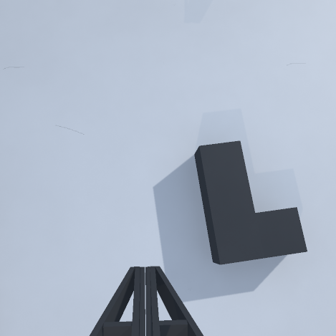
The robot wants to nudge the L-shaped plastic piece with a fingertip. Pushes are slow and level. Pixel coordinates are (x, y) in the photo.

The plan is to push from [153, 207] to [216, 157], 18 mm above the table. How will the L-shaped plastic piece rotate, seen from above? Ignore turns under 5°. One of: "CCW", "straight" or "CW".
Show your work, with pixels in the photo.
In the photo, it goes mostly right.
The center of mass is at [238, 209].
The push's line passes above the center of mass.
Pushing right, above the center of mass, turns it clockwise.
Answer: CW
